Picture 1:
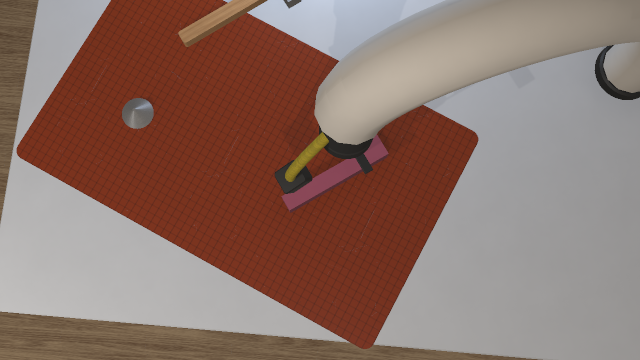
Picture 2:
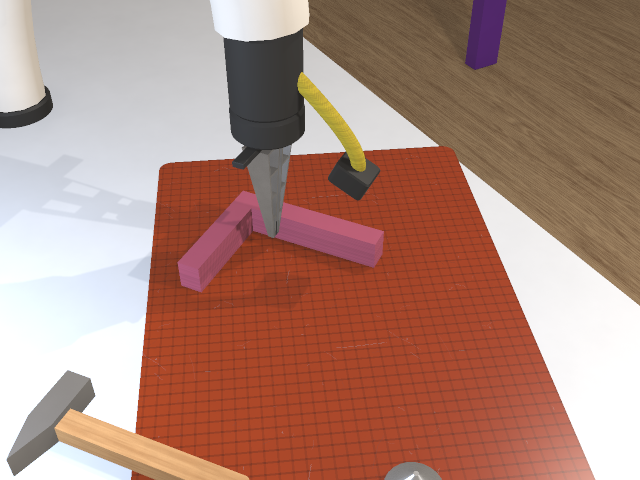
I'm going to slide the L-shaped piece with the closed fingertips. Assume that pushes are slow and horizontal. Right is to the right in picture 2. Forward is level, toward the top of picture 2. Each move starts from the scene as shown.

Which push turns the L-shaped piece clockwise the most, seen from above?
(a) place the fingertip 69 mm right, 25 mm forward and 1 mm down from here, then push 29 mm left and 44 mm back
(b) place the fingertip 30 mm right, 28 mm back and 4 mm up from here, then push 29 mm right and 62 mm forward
(a)

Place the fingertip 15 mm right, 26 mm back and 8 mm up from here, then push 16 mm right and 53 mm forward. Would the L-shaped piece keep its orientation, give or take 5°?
No.

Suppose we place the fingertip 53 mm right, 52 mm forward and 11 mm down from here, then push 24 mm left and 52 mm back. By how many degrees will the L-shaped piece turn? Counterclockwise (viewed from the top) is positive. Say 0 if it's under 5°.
-12

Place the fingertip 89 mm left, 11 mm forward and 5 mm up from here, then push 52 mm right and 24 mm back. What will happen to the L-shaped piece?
It slides, and turns counterclockwise by about 5° (seen from above).

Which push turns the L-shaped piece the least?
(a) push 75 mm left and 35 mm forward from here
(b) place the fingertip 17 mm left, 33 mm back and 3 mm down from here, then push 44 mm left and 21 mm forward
(a)

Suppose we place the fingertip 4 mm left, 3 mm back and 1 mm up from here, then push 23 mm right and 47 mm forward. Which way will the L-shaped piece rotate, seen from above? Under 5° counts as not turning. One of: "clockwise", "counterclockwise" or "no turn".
no turn
